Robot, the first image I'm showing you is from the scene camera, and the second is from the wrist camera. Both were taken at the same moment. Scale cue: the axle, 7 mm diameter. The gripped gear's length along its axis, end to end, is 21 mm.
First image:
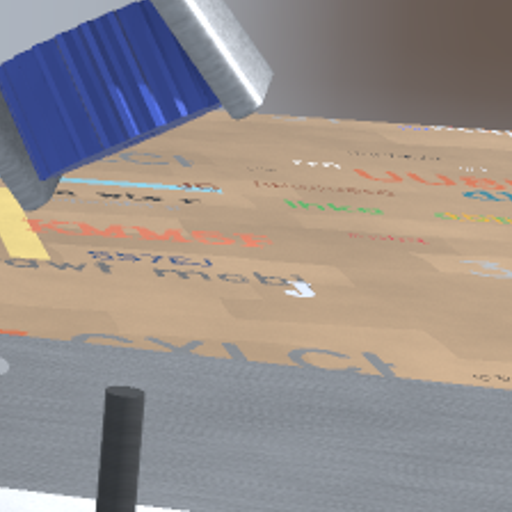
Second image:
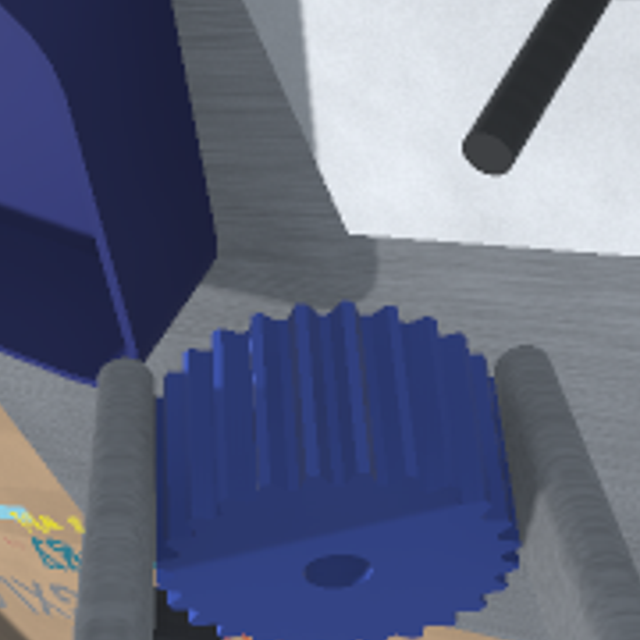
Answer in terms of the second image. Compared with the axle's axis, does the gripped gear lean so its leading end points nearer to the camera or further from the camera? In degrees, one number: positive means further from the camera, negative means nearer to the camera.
11.1

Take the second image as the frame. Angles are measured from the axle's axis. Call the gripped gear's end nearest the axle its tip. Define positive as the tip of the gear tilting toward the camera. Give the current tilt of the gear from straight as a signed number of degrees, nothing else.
-11.1

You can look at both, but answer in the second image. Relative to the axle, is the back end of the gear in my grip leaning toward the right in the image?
Yes

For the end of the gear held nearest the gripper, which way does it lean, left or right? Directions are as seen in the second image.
right

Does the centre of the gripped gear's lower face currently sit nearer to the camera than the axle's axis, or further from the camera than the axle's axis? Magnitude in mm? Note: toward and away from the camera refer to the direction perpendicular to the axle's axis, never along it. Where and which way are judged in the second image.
2 mm nearer

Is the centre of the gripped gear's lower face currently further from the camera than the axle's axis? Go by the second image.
No
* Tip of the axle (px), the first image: (125, 391)
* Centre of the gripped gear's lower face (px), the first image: (140, 138)
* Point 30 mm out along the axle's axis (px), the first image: (139, 223)
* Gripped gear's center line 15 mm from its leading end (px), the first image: (105, 59)
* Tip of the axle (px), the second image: (487, 154)
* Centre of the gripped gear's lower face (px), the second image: (324, 409)
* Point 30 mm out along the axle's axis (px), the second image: (383, 324)
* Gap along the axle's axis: 45 mm
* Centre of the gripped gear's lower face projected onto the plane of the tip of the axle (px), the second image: (488, 141)
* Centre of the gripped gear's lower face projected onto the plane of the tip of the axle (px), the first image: (119, 394)

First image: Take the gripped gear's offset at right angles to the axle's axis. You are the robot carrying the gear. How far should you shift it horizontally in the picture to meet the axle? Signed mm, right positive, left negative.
+1 mm
